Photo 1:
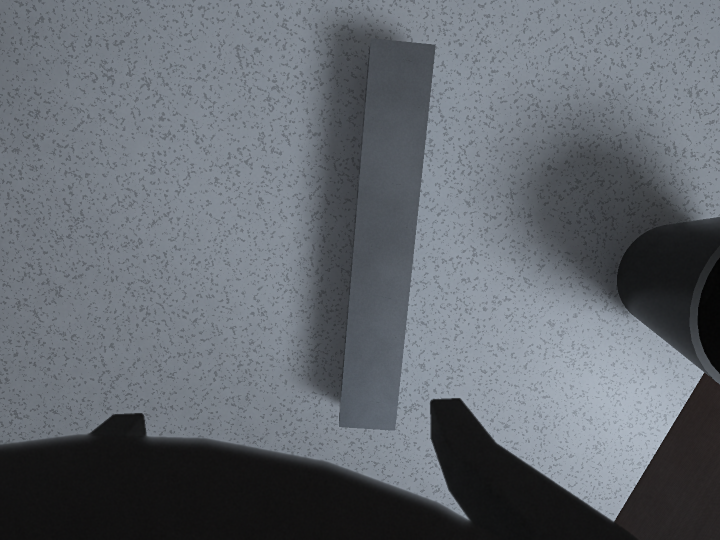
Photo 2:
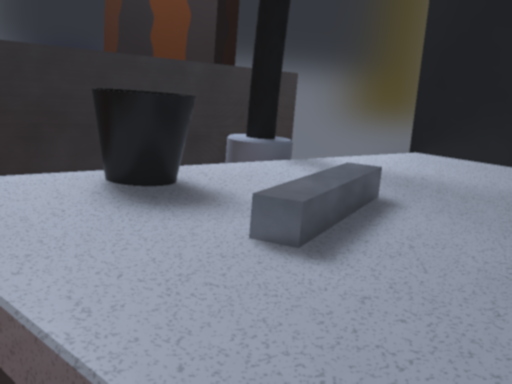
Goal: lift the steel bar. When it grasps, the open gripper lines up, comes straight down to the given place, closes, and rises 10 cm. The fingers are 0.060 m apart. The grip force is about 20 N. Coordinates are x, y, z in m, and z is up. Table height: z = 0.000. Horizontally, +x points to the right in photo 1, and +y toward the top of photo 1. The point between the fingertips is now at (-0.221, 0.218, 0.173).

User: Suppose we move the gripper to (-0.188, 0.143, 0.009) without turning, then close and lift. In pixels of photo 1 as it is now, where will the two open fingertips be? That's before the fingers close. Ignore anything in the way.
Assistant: (332, 407) and (433, 402)

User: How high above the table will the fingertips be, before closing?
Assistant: 0.009 m

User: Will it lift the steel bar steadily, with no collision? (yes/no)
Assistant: no

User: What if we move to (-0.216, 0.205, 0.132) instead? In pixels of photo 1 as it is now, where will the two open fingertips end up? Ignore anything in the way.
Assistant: (225, 404) and (422, 394)

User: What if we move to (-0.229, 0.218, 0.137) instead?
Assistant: (173, 370) and (381, 360)
